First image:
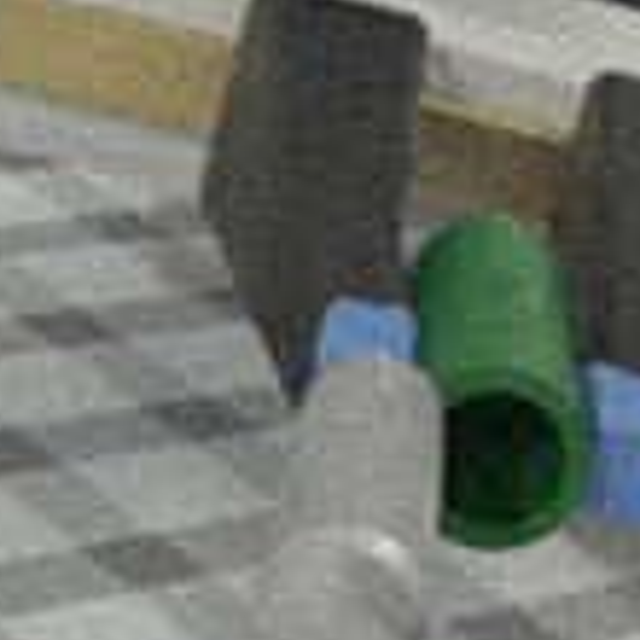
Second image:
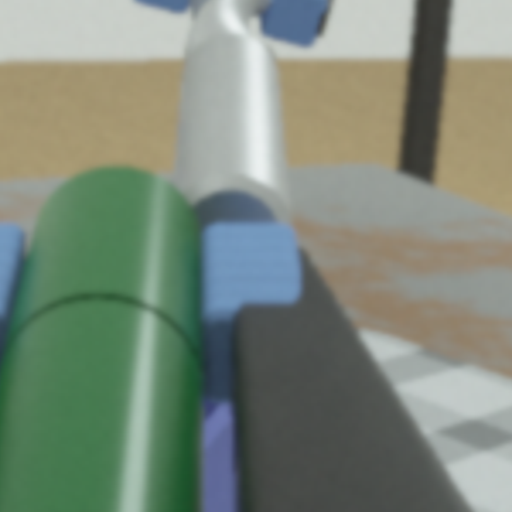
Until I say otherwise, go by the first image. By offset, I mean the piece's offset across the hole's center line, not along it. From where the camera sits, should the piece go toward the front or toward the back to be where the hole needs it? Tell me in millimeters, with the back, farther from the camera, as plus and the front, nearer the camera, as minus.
+3.1 mm
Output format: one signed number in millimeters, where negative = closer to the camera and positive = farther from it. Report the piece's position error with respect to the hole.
-3.1
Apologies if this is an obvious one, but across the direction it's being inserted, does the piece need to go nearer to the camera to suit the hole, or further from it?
further
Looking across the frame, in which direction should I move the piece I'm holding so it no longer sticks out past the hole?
To the right.
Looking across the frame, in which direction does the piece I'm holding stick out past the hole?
To the left.
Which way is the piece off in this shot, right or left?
It's off to the left.
